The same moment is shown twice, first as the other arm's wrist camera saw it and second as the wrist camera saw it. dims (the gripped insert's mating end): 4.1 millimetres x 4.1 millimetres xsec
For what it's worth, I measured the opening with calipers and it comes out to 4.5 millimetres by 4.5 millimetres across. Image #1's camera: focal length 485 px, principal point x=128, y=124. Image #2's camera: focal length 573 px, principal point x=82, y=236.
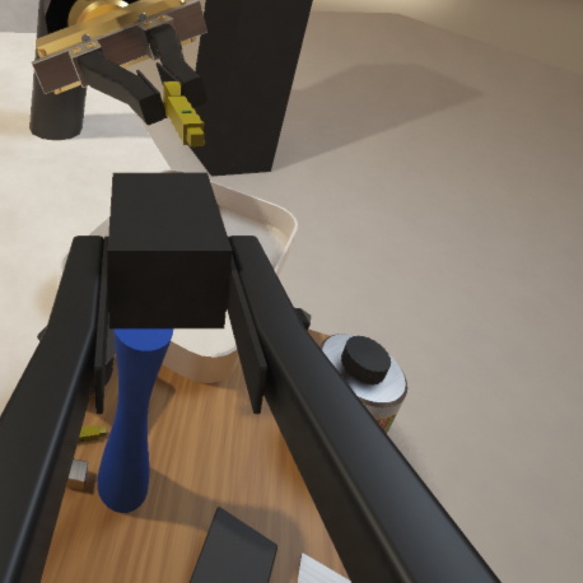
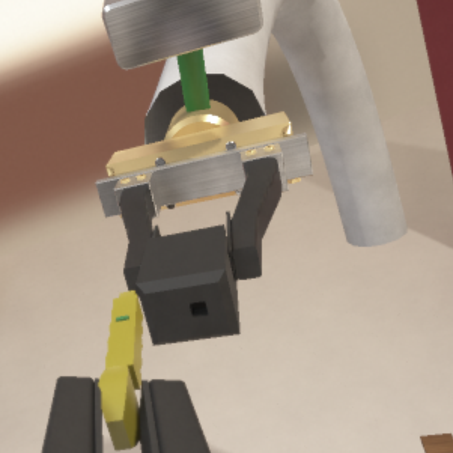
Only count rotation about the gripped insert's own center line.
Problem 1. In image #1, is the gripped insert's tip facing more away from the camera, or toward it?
Toward
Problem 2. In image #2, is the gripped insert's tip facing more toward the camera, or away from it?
Away
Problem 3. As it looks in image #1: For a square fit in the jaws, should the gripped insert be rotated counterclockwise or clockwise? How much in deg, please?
18° counterclockwise
